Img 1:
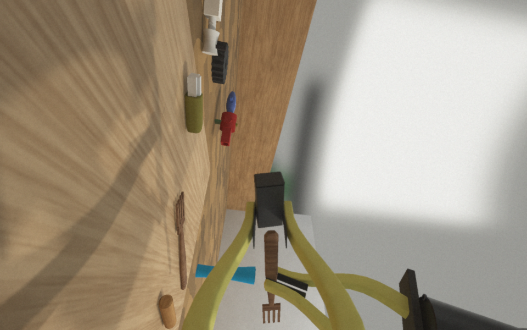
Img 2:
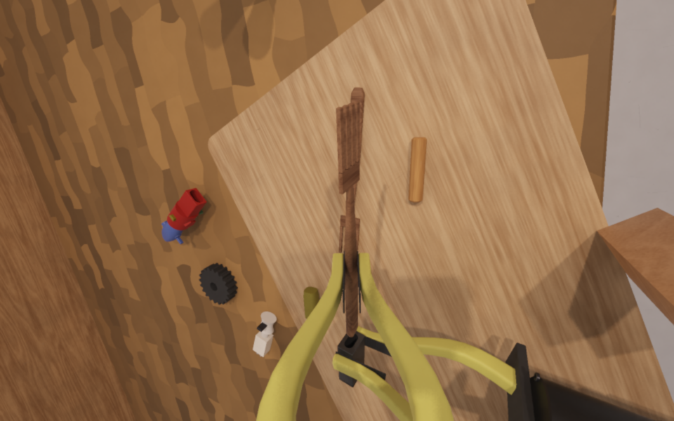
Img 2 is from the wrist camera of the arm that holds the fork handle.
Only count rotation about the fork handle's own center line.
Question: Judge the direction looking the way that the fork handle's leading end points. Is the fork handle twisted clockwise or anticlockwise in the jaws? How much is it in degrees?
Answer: Clockwise, 27°
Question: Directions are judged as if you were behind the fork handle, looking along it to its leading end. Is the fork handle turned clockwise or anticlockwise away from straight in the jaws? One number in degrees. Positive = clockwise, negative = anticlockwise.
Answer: 27
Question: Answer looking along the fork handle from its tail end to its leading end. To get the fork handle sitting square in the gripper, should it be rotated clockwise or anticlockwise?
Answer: Anticlockwise
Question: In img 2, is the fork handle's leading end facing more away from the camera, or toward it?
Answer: Away
